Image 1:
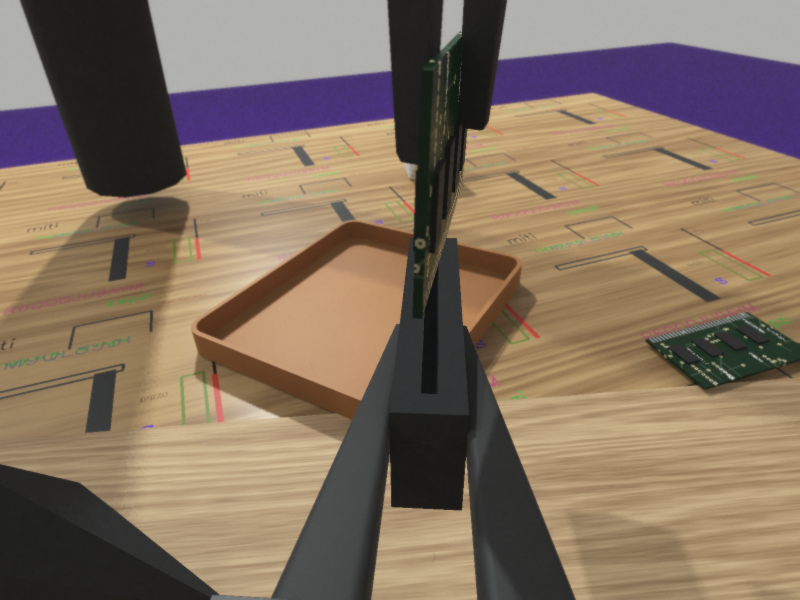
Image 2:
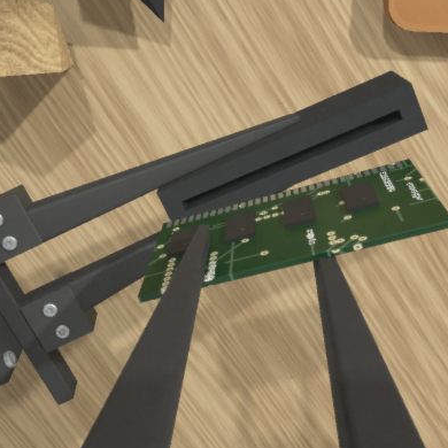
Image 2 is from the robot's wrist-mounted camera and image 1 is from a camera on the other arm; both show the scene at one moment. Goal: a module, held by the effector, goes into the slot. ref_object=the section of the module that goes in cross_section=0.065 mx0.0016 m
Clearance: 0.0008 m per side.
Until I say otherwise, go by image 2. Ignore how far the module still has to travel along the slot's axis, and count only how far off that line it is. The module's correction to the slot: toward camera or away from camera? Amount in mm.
Toward camera, 2.8 mm.
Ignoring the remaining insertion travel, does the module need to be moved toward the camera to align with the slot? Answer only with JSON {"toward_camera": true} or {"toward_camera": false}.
{"toward_camera": true}
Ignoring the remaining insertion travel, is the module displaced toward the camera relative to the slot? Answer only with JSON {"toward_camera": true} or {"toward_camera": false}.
{"toward_camera": false}
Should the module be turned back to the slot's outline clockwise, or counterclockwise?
counterclockwise
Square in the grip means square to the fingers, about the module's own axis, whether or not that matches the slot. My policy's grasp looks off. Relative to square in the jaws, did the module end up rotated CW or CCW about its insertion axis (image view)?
CCW
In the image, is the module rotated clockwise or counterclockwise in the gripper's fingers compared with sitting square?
counterclockwise
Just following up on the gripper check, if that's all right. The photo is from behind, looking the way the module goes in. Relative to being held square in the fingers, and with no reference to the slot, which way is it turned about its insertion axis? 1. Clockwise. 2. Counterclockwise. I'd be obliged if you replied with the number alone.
2
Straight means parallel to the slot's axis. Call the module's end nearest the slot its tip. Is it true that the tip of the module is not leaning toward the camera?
No
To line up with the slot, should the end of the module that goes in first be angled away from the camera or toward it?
away
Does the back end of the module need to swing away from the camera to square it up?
No
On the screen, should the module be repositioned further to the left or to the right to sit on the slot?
It should be repositioned further to the right.
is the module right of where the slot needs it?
no
